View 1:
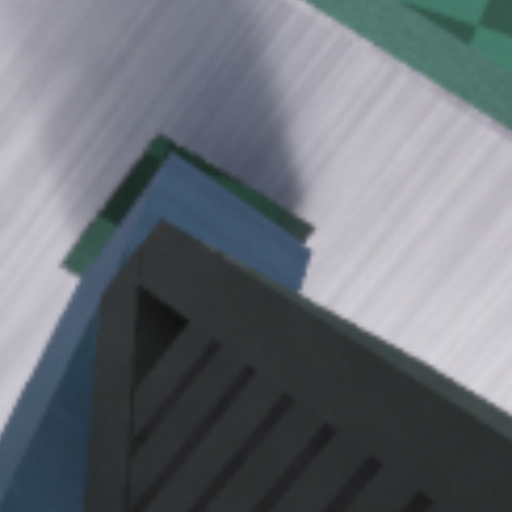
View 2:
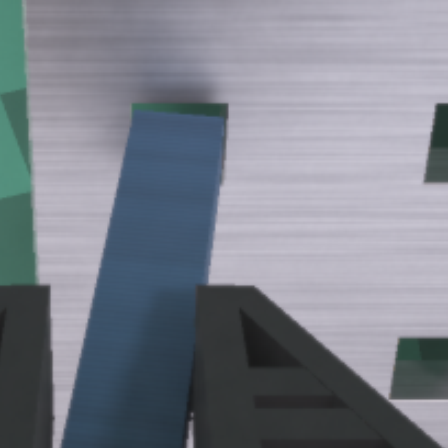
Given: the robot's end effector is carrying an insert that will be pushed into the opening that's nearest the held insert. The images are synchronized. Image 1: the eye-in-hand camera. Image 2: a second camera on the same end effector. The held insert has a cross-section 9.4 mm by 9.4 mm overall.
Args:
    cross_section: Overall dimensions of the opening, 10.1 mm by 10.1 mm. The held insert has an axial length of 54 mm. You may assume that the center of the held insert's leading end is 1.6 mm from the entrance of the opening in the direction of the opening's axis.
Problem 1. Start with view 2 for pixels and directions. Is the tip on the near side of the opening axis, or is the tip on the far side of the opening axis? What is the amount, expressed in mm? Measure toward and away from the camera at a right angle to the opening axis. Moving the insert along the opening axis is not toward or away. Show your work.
View 2: tip at (178, 147), opening at (177, 145)
View 1: tip at (194, 267), opening at (186, 247)
Let g be the gap along the axis, d the offset away from view 2's camera, and s the offset to the right in view 2
s ≈ 0.0 mm
In view 2 it looks 0.3 mm out along the axis: 0.53 g + 0.85 d = 0.3
In view 1 it looks 1.0 mm out along the axis: 0.51 g - 0.31 d + 0.81 s = 1.0
Solving: g = 1.6 mm, d = -0.6 mm
Answer: Near side, 0.6 mm
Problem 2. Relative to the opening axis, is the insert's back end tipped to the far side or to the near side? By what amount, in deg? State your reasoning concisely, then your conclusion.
Tip at (178, 147)
30 mm back along its center line: (140, 371)
If it were straight, that would be at (191, 333)
The difference has a component of 40.5 px to the far side
At about 8.75 px/mm, that's 40.5 / 8.75 = 4.6 mm
Its back end leans asin(4.6 / 30) = 9° that way, so its tip points to the near side
Answer: Far side, 9°
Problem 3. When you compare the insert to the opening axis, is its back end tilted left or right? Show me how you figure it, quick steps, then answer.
Tip at (178, 147)
30 mm back along its center line: (140, 371)
If it were straight, that would be at (191, 333)
The difference has a component of 55.1 px left
At about 11.54 px/mm, that's 55.1 / 11.54 = 4.8 mm
Its back end leans asin(4.8 / 30) = 9° that way, so its tip points right
Answer: Left
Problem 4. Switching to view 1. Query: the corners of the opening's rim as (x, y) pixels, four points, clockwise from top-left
(158, 134), (313, 228), (212, 355), (60, 265)
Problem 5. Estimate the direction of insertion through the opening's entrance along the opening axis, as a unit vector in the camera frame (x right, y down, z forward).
[0.09, -0.55, 0.83]
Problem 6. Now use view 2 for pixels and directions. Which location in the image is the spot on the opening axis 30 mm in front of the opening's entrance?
(191, 326)
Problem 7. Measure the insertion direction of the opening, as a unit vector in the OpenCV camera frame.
[0.00, -0.54, 0.84]
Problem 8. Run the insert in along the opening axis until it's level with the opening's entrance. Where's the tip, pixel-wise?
(177, 139)
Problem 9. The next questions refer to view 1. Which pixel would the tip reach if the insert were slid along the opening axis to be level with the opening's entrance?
(196, 252)
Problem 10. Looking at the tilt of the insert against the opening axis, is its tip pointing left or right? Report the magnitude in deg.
Right, 5°
